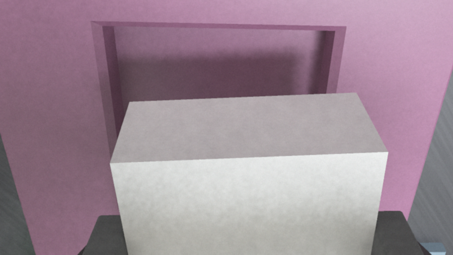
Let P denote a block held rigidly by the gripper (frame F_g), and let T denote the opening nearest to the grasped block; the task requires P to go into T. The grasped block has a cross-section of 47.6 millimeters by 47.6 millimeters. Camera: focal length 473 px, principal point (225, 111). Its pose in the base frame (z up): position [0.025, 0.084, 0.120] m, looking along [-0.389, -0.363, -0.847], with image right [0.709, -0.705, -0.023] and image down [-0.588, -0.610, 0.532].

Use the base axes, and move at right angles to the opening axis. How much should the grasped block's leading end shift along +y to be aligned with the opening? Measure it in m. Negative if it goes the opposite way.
0.008
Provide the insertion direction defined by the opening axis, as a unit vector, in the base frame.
[0.00, 0.00, -1.00]
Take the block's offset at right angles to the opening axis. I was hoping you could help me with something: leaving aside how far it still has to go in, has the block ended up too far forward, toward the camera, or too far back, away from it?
back
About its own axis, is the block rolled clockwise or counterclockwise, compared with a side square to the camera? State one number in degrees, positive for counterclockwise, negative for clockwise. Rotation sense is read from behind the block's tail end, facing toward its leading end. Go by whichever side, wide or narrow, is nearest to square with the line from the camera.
-3
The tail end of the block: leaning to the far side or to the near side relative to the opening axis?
near side
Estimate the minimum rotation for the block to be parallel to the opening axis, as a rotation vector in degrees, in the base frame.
[-1, -3, 0]
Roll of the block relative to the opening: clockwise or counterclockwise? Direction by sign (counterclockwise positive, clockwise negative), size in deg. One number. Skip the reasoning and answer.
3
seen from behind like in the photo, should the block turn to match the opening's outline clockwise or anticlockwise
clockwise
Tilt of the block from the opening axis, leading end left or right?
left
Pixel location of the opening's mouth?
(217, 129)
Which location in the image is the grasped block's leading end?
(244, 185)
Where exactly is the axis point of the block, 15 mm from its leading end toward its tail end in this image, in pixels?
(248, 232)
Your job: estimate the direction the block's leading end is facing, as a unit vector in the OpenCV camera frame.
[-0.02, -0.51, 0.86]
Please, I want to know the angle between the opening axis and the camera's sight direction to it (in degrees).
34°
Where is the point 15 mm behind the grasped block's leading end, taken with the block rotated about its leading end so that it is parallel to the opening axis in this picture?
(245, 233)
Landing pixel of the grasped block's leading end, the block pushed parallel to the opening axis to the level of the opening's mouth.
(243, 141)
